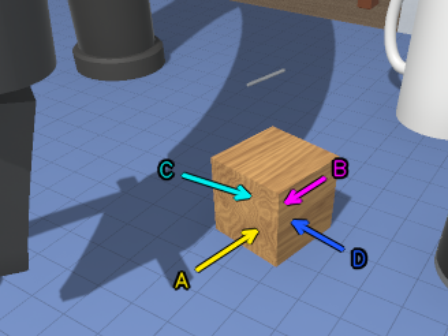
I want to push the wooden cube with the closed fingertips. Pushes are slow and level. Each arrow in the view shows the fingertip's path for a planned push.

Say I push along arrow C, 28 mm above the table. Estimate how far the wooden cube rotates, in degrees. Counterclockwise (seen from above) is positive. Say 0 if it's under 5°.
17
